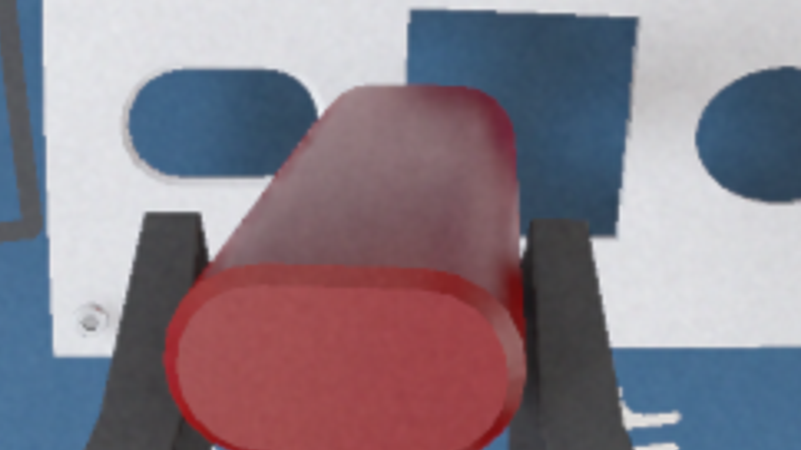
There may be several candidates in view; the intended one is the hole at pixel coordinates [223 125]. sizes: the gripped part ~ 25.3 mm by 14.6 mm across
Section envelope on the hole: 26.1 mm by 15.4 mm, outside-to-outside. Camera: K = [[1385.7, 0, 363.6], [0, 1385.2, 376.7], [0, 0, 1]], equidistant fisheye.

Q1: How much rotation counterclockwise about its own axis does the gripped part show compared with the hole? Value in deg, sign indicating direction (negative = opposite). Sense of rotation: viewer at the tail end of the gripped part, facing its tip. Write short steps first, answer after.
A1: Across its tip, its midline runs from (329, 137) to (504, 141)
Matched to the hole, that would run from (329, 134) to (504, 144)
So it's rolled about 2° counterclockwise
Final answer: 2
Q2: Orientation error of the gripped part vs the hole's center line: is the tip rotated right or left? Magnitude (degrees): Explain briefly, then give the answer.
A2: Tip at (416, 139)
50 mm back along its center line: (385, 236)
If it were straight, that would be at (503, 264)
The difference has a component of 116.5 px left
At about 10.41 px/mm, that's 116.5 / 10.41 = 11.2 mm
Its tail end leans asin(11.2 / 50) = 13° that way, so its tip points right
Final answer: right, 13 deg
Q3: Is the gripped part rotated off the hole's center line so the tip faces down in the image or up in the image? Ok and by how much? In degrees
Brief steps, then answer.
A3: Tip at (416, 139)
50 mm back along its center line: (385, 236)
If it were straight, that would be at (503, 264)
The difference has a component of 28.0 px up in the image
At about 10.04 px/mm, that's 28.0 / 10.04 = 2.8 mm
Its tail end leans asin(2.8 / 50) = 3° that way, so its tip points down in the image
Final answer: down, 3 deg
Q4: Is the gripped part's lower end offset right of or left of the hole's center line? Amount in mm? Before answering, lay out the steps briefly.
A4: Tip at (416, 139), hole at (223, 125)
Gap along the axis ≈ 11.9 mm
Pushed straight in, it lands at (402, 119)
Its miss has a component of 178.5 px right
Scale that way ≈ 7.34 px/mm
Offset = 178.5 / 7.34 = 24.3 mm
Final answer: right, 24.3 mm
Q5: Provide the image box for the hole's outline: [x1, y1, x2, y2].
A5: [128, 69, 318, 179]
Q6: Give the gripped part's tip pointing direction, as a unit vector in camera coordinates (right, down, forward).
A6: [0.10, -0.35, 0.93]
